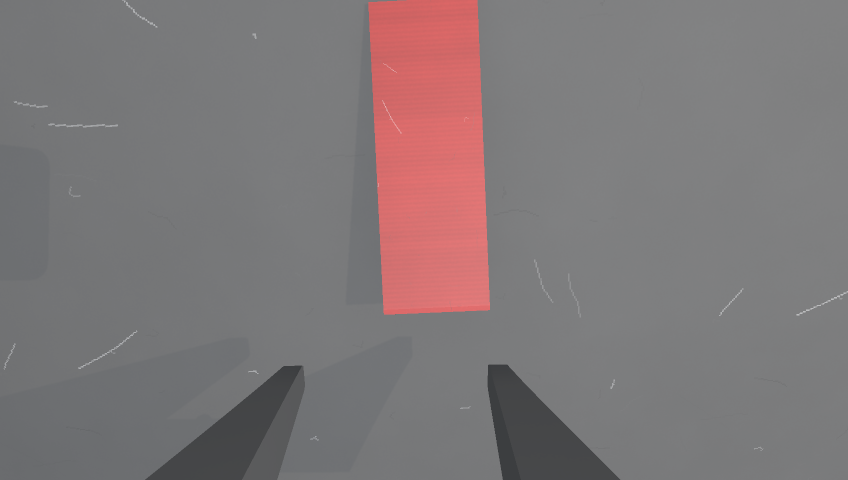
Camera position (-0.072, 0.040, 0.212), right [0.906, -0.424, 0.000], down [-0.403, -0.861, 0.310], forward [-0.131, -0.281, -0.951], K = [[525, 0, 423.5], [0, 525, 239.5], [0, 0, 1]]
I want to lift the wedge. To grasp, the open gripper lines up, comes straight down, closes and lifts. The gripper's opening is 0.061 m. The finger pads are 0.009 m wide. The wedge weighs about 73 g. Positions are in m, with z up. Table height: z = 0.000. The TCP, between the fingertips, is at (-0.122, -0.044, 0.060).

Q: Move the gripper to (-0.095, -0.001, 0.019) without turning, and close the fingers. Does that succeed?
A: Yes

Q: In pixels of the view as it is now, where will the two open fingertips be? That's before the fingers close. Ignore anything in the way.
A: (334, 198) and (495, 197)

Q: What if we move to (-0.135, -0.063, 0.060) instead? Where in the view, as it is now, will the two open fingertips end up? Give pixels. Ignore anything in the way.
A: (297, 434) and (473, 433)

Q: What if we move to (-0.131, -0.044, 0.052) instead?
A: (286, 372) and (461, 371)
